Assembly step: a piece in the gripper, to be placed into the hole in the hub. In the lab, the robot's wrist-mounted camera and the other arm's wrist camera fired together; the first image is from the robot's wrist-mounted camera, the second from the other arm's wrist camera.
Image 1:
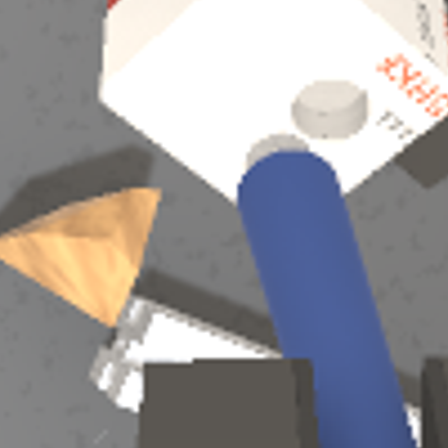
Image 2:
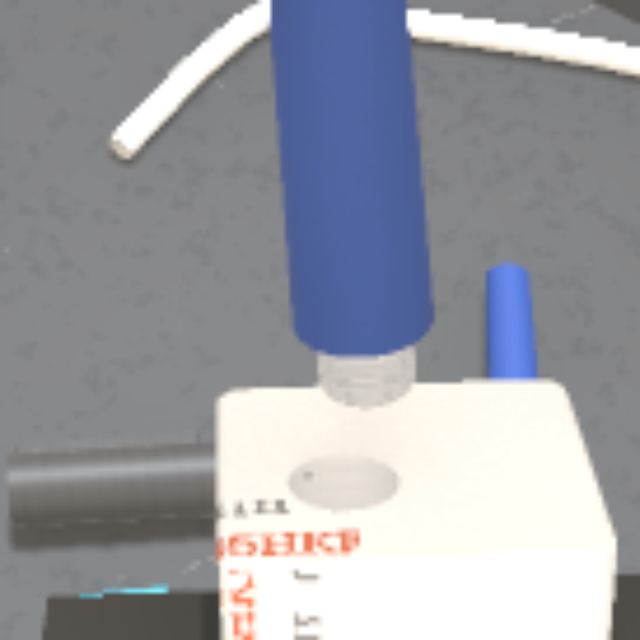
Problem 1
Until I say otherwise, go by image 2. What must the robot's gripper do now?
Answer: Tilt the piece's back end 4° right and 8° away from the camera, pivoting on its tip. Move the piece 0.2 cm left and 0.6 cm towards the camera. Then guide it straight in.
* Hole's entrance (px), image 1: x=330, y=110
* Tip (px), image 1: x=278, y=161
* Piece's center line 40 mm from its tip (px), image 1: x=354, y=415
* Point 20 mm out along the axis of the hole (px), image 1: x=341, y=228
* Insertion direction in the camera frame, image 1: [-0.03, -0.70, 0.72]
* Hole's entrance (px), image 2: x=343, y=481
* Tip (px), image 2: x=367, y=381
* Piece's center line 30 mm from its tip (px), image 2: x=339, y=24
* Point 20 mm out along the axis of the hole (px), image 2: x=341, y=237
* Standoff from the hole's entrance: 0.5 cm
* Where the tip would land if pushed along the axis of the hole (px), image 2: x=368, y=443
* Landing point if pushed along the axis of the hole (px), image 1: x=276, y=130
